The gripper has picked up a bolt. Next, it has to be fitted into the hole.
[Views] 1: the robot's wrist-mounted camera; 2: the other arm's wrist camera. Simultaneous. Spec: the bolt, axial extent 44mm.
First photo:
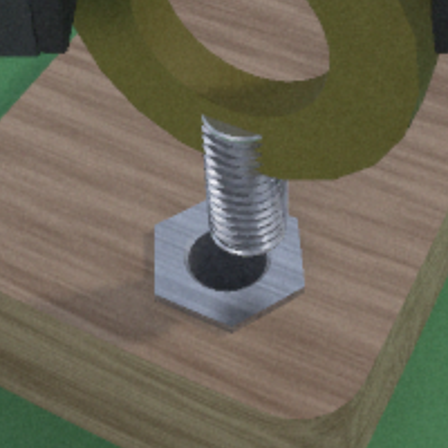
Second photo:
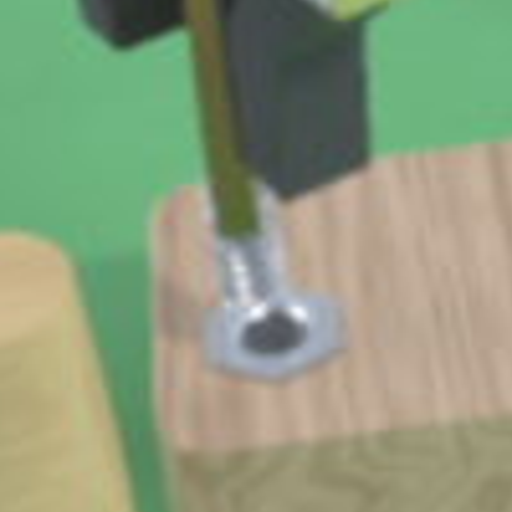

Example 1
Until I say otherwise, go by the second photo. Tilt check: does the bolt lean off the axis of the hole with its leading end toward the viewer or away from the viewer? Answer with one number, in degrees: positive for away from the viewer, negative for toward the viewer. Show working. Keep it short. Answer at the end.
If it were straight, the bolt would be seen about 53° from end-on
It's seen about 54° from end-on
Its tail end leans 54 - 53 = 1° away from the viewer, so its leading end points toward the viewer
Final answer: -1
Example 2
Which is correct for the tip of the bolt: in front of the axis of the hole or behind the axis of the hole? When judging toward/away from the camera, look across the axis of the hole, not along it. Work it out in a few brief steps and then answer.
The second photo: leading end at (252, 290), hole at (272, 330)
The first photo: leading end at (248, 226), hole at (227, 255)
Let g be the gap along the axis, d the offset away from the second photo's camera, and s the offset to the right in the second photo
s ≈ -1.8 mm
In the second photo it looks 5.0 mm out along the axis: 0.79 g + 0.62 d = 5.0
In the first photo it looks 2.2 mm across the axis (right is positive): -0.89 d + 0.46 s = 2.2
Solving: g = 9.0 mm, d = -3.4 mm
Final answer: in front
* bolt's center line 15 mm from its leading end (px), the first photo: (244, 122)
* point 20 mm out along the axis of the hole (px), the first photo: (222, 129)
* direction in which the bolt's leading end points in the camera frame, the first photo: [0.03, 0.73, 0.68]
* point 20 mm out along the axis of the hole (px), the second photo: (253, 195)
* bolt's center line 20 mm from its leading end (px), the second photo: (230, 149)
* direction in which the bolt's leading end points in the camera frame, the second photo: [0.11, 0.89, 0.45]
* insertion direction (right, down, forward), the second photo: [0.11, 0.88, 0.47]
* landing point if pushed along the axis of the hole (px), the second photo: (261, 349)
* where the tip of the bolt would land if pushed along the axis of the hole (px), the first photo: (248, 278)
